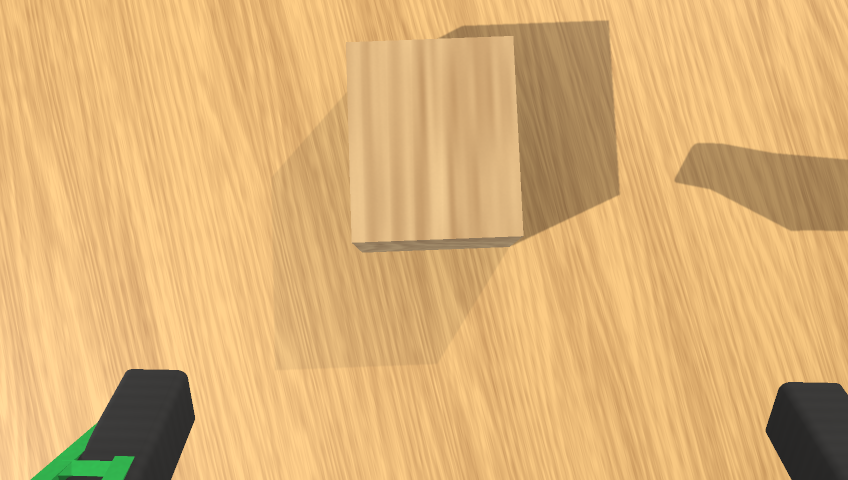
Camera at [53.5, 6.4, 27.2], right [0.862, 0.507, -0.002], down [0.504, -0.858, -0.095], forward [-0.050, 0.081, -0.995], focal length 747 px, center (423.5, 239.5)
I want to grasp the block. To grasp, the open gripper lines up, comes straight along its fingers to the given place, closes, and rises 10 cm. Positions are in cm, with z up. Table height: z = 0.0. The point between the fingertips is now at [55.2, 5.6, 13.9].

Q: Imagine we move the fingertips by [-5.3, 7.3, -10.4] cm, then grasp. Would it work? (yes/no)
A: yes

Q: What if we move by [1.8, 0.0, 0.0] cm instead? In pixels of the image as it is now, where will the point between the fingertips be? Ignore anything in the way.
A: [571, 455]

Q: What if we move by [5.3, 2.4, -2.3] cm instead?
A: [756, 419]
